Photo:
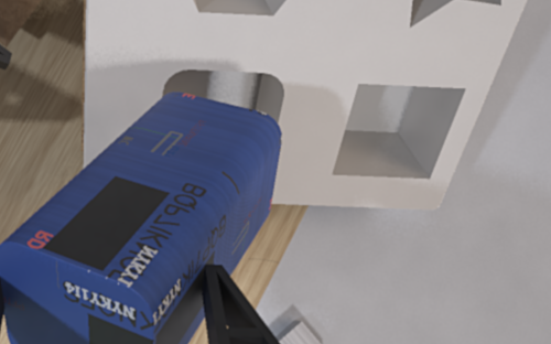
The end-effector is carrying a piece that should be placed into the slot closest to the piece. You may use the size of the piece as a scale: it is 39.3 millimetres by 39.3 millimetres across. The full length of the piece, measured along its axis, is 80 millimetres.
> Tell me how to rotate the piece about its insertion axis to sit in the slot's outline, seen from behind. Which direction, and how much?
Clockwise, 3.0 degrees

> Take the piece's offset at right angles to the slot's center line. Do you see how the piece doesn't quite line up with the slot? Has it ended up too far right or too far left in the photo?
It's ended up too far left.

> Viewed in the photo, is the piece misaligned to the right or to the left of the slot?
Left

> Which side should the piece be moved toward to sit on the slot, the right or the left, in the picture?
right

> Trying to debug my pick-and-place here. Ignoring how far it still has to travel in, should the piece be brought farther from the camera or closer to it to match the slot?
Farther

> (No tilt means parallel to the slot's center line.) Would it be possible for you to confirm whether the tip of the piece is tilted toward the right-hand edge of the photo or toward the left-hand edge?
It is tilted toward the right-hand edge.

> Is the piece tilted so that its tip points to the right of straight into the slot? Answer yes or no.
yes

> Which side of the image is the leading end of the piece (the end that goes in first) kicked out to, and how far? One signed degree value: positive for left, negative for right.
-28.0°
